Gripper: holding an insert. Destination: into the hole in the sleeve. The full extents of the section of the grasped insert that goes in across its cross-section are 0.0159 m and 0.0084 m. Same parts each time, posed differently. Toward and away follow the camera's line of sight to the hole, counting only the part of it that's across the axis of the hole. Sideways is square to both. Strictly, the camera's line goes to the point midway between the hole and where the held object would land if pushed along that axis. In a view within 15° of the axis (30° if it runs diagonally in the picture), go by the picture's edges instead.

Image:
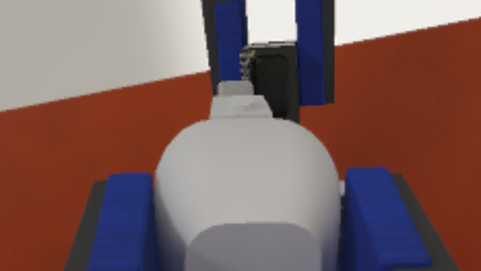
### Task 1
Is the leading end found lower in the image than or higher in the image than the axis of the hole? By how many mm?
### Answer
Lower, 2.7 mm
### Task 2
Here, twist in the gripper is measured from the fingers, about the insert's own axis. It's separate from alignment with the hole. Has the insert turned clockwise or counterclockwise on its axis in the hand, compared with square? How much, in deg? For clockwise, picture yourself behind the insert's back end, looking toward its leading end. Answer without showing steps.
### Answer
0 degrees
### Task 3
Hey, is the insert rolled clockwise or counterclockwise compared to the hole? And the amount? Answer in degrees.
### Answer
Clockwise, 4 degrees
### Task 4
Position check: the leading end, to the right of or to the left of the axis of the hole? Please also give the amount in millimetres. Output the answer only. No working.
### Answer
Left, 7.2 mm
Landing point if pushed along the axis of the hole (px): [244, 99]

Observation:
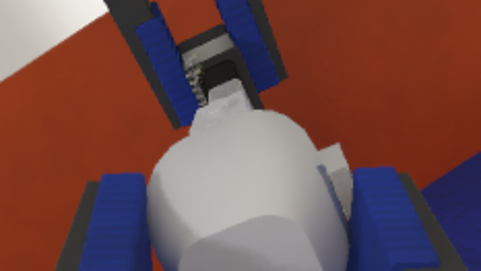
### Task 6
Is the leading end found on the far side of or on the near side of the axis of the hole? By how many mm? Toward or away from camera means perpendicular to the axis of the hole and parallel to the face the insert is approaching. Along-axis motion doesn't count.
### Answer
Near side, 0.3 mm
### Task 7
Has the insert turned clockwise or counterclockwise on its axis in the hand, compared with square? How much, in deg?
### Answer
Counterclockwise, 23 degrees
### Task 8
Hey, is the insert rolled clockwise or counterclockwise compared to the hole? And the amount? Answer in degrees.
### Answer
Counterclockwise, 1 degree
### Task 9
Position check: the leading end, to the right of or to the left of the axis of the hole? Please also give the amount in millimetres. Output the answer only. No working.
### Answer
Right, 0.4 mm
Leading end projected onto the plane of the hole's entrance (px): [229, 96]

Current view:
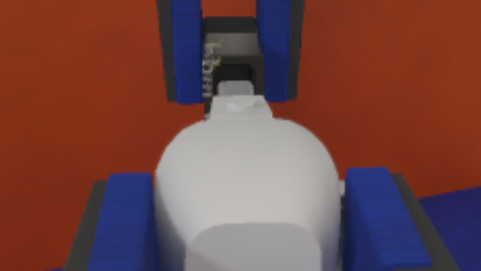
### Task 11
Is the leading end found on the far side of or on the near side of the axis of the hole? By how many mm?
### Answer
0.0 mm
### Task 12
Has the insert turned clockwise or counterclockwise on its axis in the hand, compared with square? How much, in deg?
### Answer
0 degrees
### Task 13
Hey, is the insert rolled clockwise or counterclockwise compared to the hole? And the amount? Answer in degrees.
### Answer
0 degrees
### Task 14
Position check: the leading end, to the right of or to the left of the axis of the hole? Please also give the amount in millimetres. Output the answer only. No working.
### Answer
0.0 mm
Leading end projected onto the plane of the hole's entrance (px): [234, 99]

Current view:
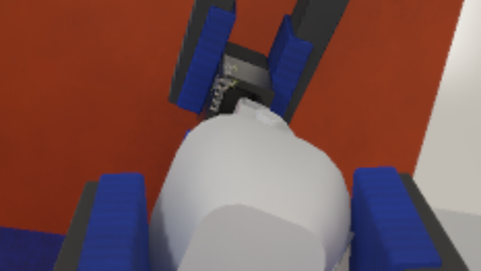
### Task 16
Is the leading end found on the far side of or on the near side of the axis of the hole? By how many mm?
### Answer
Near side, 4.9 mm
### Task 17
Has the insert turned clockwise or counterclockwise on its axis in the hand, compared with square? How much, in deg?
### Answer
Clockwise, 24 degrees
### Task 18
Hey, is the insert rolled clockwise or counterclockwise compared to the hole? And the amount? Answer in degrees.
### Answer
Clockwise, 3 degrees
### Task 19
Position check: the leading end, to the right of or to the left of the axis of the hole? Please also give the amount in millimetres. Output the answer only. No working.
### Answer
Right, 2.1 mm
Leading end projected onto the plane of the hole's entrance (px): [240, 103]

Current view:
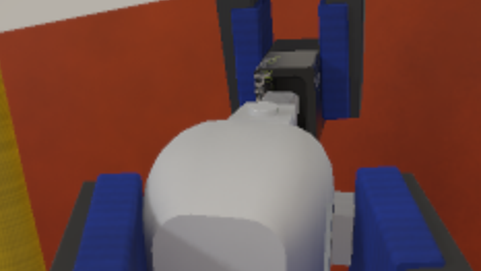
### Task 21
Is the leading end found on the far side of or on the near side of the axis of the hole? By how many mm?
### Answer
Near side, 0.1 mm
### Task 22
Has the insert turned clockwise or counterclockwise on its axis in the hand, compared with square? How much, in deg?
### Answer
0 degrees
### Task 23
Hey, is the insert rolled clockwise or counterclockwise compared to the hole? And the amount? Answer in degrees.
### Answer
Clockwise, 4 degrees
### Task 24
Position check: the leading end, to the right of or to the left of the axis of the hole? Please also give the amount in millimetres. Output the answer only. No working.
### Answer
Left, 0.2 mm
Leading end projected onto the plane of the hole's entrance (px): [285, 111]

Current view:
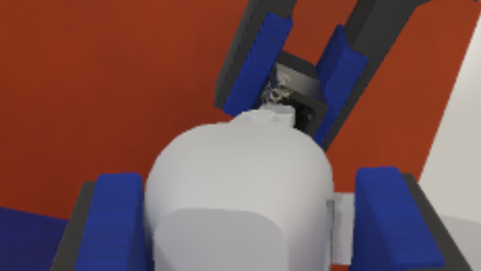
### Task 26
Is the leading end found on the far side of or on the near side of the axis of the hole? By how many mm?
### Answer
Near side, 5.4 mm
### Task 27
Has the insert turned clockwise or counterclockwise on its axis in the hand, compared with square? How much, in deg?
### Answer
Clockwise, 1 degree
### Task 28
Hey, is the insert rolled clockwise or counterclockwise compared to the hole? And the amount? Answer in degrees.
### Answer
Counterclockwise, 25 degrees
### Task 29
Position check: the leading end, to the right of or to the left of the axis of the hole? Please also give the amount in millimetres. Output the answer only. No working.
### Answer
Left, 2.1 mm
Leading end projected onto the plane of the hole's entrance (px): [273, 115]

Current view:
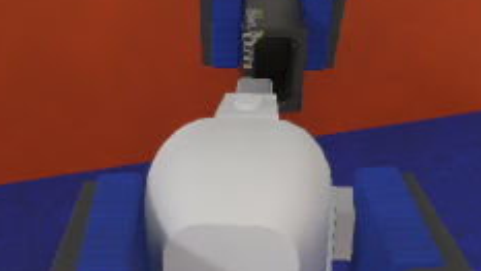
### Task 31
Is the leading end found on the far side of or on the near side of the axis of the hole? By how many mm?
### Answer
Far side, 4.3 mm
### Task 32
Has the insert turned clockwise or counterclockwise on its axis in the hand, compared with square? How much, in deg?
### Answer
0 degrees
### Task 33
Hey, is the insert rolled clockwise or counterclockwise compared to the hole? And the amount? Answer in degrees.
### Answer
Counterclockwise, 2 degrees
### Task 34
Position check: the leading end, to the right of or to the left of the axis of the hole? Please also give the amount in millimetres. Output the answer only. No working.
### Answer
Left, 5.8 mm
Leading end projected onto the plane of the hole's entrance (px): [253, 91]

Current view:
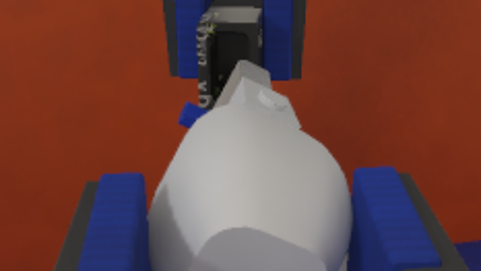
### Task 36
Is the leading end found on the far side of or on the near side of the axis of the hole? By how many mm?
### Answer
Far side, 1.7 mm
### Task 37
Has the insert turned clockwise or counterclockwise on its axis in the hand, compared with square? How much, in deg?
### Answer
Clockwise, 27 degrees
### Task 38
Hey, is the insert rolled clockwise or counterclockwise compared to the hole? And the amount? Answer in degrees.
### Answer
Clockwise, 28 degrees
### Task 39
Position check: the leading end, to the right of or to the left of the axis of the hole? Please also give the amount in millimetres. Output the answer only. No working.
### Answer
Right, 4.6 mm
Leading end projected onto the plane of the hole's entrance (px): [243, 82]
